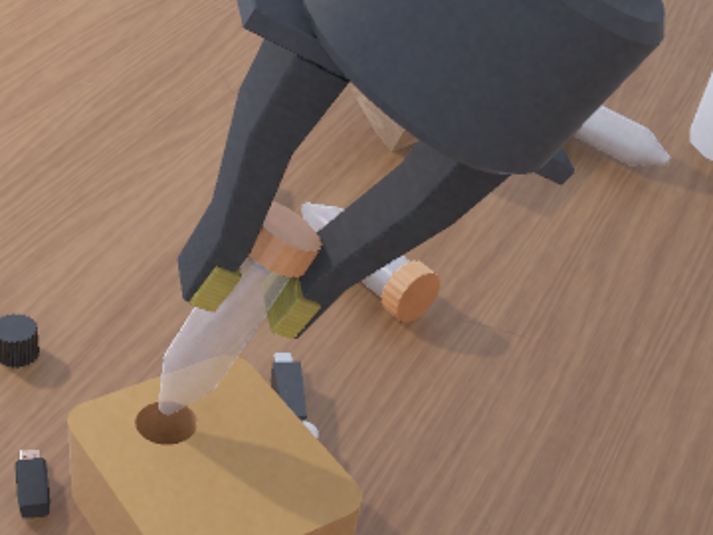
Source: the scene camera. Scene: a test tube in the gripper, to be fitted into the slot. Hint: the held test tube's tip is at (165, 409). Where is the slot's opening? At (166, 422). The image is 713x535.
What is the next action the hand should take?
Swing the test tube's top 26° to the left and 7° nearer to the camera, pivoting on its leading end. Shift the test tube 1 mm to the right. Then push it straight in.
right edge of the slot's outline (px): (197, 423)
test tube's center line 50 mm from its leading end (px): (237, 299)
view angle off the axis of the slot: 46°
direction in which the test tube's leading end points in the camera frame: [-0.50, 0.69, 0.53]
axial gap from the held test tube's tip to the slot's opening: 6 mm
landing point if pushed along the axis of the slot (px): (164, 421)
